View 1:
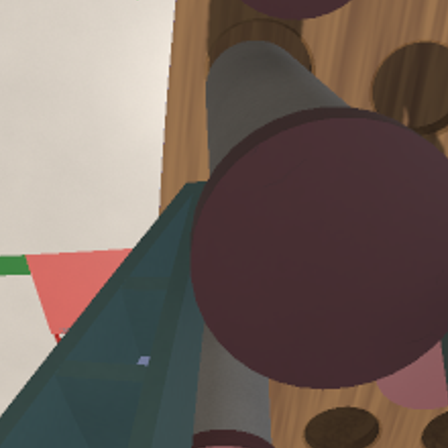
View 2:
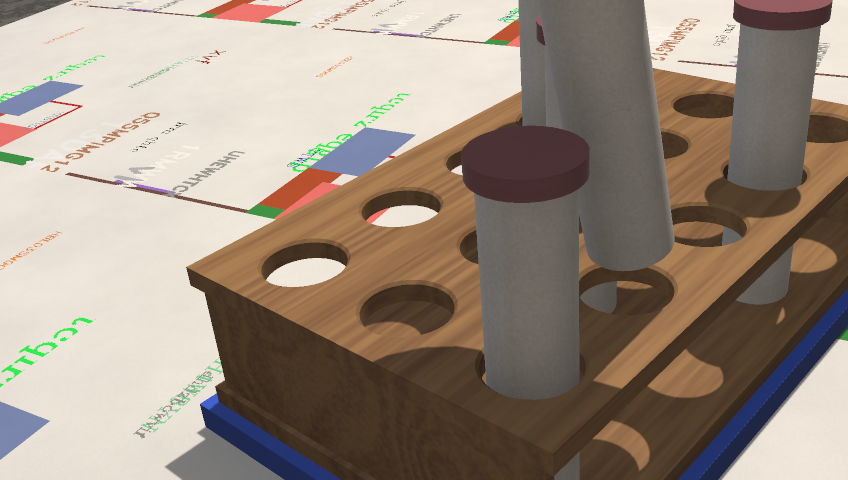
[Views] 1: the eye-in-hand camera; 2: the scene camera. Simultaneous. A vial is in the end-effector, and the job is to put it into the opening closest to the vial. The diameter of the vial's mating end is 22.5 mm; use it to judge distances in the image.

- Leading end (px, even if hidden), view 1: [254, 89]
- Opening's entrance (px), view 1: [259, 72]
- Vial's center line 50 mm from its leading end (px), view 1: [278, 138]
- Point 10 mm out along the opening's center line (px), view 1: [260, 86]
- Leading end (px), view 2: [630, 245]
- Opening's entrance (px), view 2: [625, 286]
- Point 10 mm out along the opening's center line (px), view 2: [626, 254]
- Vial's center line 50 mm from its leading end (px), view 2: [602, 76]
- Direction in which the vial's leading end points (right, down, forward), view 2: [0.25, 0.78, 0.57]
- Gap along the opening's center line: 13.1 mm
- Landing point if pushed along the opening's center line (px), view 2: [629, 288]
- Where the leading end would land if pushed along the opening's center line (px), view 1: [254, 70]
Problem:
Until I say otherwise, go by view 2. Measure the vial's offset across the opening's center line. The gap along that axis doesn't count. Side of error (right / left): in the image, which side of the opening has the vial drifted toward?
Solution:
Right
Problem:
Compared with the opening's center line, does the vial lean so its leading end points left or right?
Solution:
Right
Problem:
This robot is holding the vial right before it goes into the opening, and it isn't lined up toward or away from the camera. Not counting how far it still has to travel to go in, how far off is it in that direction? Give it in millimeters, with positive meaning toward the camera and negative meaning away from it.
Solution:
+0.9 mm
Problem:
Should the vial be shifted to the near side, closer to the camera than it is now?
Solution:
No
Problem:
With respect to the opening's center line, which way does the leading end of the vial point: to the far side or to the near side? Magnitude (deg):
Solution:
Far side, 8 deg
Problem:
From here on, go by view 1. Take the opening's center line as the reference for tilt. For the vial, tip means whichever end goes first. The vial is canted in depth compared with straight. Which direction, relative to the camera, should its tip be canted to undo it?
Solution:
Toward the camera
